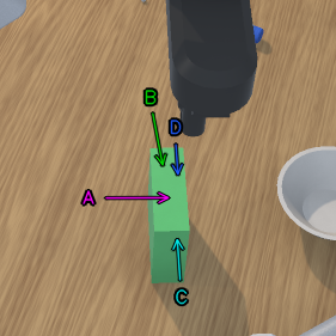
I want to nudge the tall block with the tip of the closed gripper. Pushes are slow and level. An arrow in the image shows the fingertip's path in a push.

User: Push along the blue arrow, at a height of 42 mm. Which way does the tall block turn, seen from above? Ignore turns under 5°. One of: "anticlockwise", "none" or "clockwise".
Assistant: none
